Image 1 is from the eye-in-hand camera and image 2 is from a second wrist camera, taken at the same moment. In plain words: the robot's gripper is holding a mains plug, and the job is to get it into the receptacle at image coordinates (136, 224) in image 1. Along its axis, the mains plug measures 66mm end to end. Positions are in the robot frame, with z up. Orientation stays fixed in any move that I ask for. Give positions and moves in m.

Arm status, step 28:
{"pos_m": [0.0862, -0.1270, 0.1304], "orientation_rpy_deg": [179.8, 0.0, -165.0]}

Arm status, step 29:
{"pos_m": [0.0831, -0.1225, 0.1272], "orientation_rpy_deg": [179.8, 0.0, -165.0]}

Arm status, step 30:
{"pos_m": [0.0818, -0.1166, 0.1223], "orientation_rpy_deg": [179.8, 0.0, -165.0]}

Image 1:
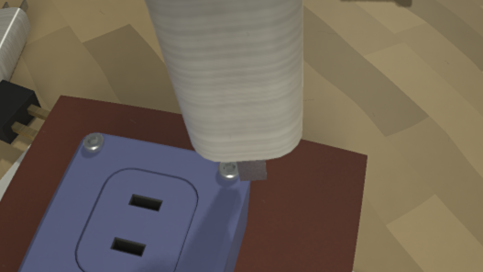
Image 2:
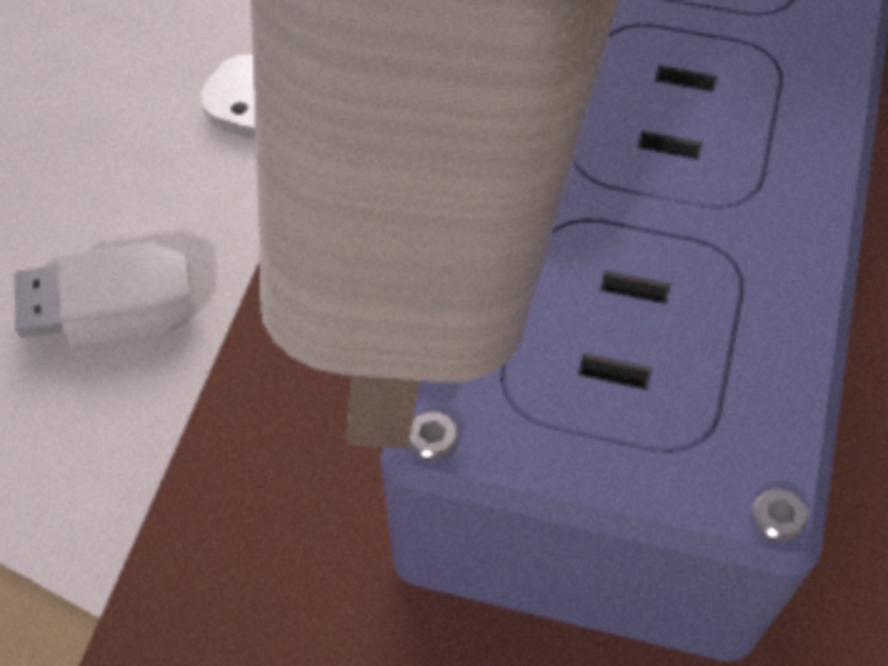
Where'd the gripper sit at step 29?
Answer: [0.0831, -0.1225, 0.1272]
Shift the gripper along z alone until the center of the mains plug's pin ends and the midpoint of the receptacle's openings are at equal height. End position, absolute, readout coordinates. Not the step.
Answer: [0.0818, -0.1166, 0.1145]
